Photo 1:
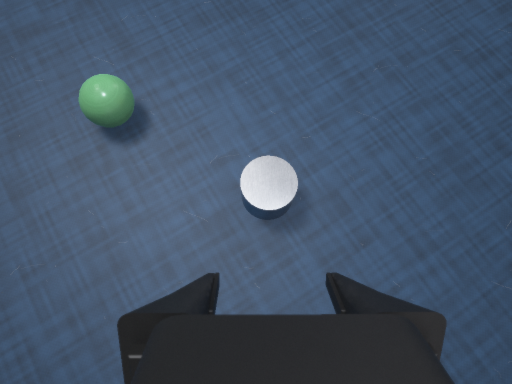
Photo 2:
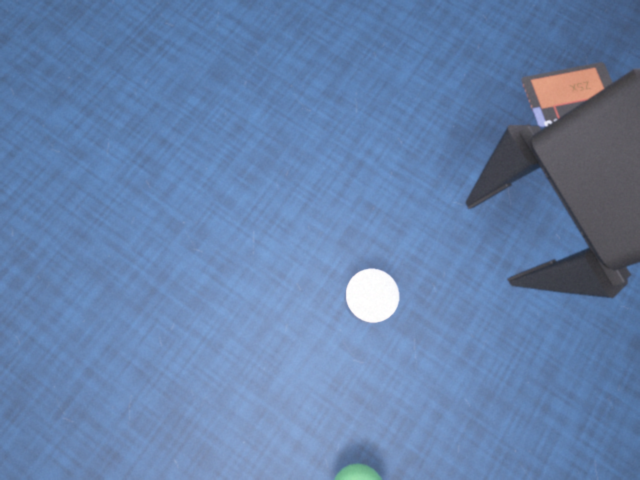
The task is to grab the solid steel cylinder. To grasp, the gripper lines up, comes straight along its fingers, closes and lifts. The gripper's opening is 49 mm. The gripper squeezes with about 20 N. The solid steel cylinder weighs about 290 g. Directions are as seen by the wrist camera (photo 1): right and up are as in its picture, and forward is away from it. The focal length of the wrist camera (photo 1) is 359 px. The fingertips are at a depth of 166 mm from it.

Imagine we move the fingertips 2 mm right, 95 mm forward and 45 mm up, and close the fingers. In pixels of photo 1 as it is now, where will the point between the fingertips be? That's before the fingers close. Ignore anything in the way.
[268, 184]

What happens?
It's held firmly, and lifts cleanly.

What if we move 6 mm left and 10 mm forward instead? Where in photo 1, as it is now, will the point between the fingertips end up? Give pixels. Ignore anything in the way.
[259, 273]
